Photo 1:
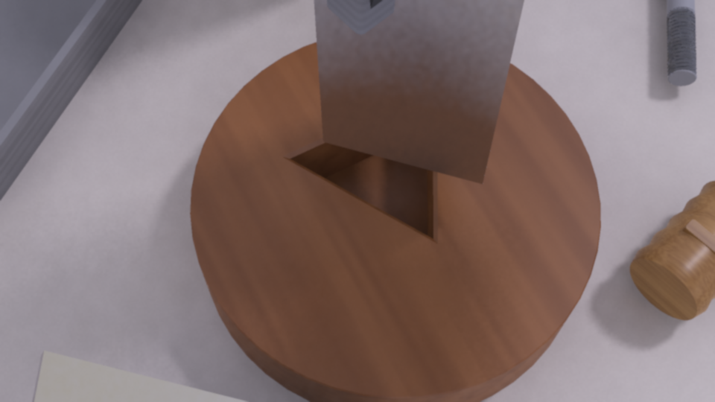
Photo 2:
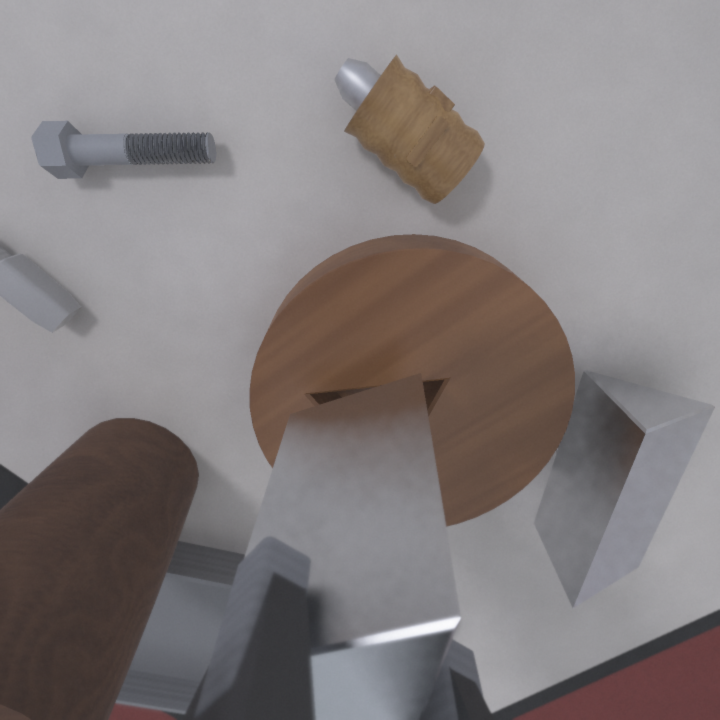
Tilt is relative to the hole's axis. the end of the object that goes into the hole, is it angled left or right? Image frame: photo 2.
right
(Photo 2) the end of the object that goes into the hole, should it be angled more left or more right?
left
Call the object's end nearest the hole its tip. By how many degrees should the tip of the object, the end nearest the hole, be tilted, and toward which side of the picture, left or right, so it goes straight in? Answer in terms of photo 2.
3° to the left
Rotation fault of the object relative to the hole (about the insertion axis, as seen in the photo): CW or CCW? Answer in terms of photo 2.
CCW
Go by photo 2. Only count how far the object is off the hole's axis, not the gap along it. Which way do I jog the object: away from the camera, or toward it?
away
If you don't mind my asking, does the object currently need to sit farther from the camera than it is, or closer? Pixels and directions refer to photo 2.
farther
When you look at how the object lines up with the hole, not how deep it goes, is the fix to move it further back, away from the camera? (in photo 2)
Yes
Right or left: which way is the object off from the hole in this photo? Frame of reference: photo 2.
It's off to the left.
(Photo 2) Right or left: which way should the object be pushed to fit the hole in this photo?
It should be pushed to the right.
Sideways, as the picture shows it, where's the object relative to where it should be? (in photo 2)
Too far left
